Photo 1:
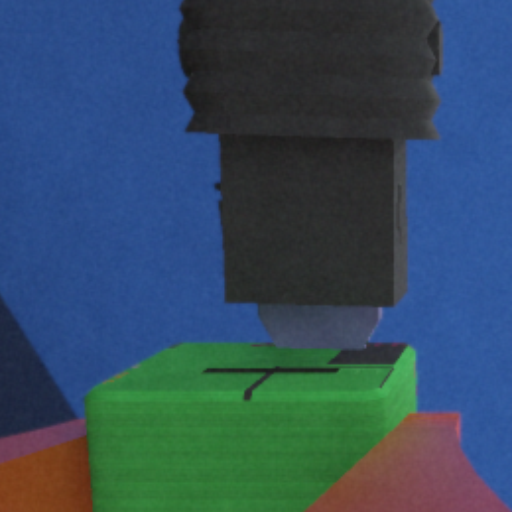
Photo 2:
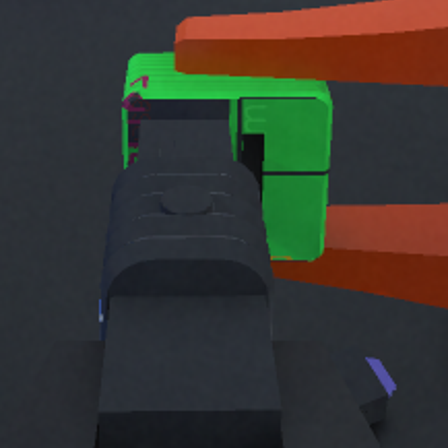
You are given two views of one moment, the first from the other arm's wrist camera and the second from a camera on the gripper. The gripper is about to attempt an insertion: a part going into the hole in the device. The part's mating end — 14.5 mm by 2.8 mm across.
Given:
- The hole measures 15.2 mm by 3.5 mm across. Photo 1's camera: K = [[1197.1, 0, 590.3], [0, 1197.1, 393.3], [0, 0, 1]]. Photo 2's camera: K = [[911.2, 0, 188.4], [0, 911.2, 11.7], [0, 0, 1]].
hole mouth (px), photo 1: (271, 370)
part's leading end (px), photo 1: (321, 347)
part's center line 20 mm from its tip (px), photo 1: (318, 182)
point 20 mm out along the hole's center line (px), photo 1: (262, 192)
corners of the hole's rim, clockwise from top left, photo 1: (199, 373), (208, 367), (341, 367), (335, 373)
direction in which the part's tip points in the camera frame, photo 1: [-0.03, 0.98, 0.22]
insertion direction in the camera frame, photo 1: [-0.01, 0.98, 0.20]
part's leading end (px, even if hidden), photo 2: (184, 157)
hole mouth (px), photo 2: (252, 174)
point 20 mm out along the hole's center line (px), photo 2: (261, 250)
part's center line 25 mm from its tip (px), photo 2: (185, 250)
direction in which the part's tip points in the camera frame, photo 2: [-0.01, -0.34, 0.94]
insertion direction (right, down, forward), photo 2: [0.00, -0.36, 0.93]
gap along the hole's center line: 1 mm
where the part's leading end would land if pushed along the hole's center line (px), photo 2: (184, 154)
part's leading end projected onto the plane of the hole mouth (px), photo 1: (321, 354)
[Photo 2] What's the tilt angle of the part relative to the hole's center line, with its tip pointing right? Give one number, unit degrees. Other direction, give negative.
-1
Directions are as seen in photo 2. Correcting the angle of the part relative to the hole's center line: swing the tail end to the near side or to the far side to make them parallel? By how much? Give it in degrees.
1° to the far side
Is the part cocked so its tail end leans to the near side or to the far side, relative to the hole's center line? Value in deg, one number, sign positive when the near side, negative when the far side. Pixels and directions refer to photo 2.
1
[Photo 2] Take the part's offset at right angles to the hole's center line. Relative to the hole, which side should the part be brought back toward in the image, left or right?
Right
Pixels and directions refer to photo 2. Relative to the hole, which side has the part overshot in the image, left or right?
Left
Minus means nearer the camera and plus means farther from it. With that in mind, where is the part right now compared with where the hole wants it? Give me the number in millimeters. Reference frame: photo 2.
-4 mm
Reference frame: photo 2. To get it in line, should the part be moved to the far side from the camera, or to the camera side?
To the far side from the camera, 4 mm.
